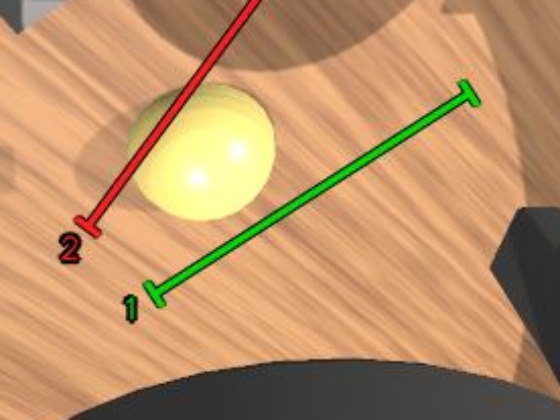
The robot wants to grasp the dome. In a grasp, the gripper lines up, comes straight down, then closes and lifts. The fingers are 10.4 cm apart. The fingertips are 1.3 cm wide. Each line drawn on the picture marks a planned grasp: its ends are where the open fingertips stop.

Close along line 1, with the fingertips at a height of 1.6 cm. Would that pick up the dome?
No
